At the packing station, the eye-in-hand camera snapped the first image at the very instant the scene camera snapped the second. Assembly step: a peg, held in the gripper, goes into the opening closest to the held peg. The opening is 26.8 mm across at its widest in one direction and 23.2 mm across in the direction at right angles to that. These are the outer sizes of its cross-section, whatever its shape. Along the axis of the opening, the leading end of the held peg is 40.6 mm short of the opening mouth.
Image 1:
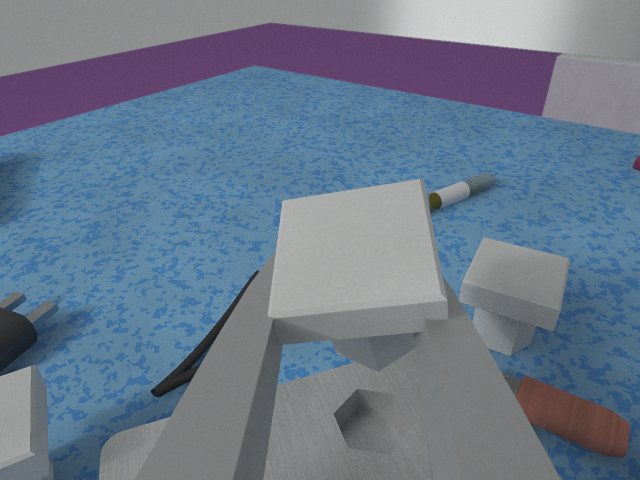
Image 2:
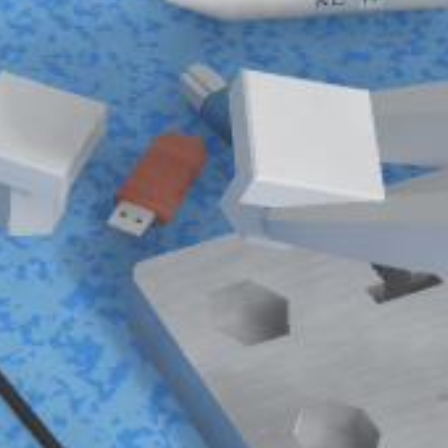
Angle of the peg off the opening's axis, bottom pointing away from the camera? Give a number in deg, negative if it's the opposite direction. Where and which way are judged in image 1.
14

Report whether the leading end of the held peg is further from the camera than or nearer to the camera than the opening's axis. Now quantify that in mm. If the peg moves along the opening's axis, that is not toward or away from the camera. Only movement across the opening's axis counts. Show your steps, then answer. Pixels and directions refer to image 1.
Image 1: bottom at [376, 331], opening at [372, 419]
Image 2: bottom at [260, 213], opening at [248, 312]
Let g be the gap along the axis, d the offset away from image 1's camera, and s the offset to the right in image 1
s ≈ -0.5 mm
In image 1 it looks 23.9 mm out along the axis: 0.57 g + 0.82 d = 23.9
In image 2 it looks 27.6 mm out along the axis: 0.69 g - 0.11 d + 0.71 s = 27.6
Solving: g = 40.7 mm, d = 0.9 mm
Final answer: further, 0.9 mm

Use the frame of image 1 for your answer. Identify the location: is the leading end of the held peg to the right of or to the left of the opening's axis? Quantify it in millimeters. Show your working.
Bottom at [376, 331], opening at [372, 419]
Gap along the axis ≈ 40.6 mm
Pushed straight in, it lands at [371, 417]
Its miss has a component of 1.4 px to the left
Scale that way ≈ 2.97 px/mm
Offset = 1.4 / 2.97 = 0.5 mm
Final answer: left, 0.5 mm

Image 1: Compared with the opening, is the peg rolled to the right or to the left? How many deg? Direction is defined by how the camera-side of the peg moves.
left, 23 deg

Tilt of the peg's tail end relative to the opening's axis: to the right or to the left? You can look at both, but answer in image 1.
left

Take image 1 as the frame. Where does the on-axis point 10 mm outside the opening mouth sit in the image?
[373, 401]

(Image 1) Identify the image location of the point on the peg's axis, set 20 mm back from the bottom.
[365, 291]

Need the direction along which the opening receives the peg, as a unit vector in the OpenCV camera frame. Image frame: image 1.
[0.03, 0.83, 0.56]

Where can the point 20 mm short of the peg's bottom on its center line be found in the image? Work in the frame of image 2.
[286, 173]

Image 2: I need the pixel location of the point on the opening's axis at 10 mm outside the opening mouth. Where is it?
[252, 288]

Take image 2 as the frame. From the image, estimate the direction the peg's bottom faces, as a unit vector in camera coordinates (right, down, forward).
[-0.24, 0.66, 0.71]

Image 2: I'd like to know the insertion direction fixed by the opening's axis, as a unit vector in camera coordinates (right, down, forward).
[-0.01, 0.81, 0.58]

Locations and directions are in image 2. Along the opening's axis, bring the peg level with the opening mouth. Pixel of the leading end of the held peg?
[245, 313]

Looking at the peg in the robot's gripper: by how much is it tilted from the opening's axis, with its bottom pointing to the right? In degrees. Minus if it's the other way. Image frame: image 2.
-16
